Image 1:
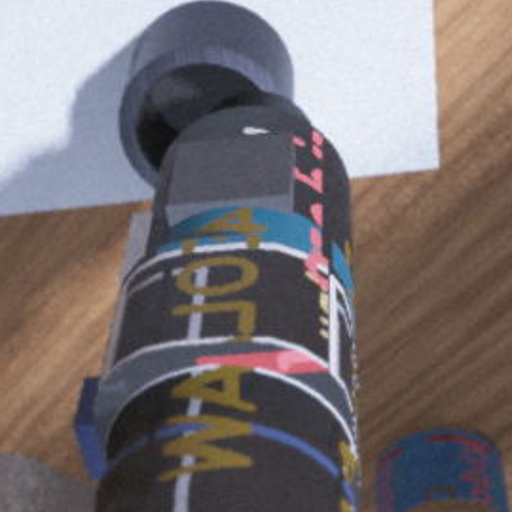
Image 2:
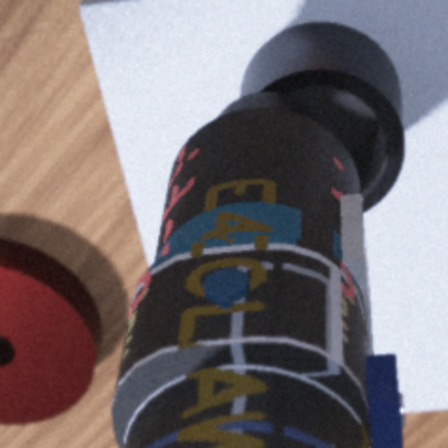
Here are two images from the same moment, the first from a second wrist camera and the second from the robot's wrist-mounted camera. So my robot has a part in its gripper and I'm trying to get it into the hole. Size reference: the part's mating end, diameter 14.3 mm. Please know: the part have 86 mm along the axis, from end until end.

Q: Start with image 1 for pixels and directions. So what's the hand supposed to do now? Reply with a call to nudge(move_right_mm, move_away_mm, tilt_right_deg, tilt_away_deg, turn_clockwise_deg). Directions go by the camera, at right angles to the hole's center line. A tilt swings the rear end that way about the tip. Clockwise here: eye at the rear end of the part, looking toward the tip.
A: nudge(-6.5, -0.5, 1, 0, 0)
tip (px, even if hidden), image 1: x=258, y=143
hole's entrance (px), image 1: x=206, y=131
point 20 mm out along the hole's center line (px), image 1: x=193, y=221
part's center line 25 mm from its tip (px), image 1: x=248, y=260
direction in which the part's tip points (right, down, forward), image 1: [0.04, -0.70, 0.72]
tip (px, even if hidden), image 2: x=267, y=143
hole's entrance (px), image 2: x=319, y=151
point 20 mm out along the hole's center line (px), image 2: x=317, y=241
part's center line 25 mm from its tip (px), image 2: x=260, y=260
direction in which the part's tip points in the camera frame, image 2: [0.02, -0.70, 0.72]
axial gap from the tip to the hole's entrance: 0.6 mm
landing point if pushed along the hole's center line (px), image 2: x=267, y=141
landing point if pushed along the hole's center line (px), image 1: x=258, y=140
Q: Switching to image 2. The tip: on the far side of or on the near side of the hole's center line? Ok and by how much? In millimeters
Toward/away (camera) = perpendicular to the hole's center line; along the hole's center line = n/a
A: 0.9 mm to the near side
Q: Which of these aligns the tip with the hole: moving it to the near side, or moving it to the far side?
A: far side
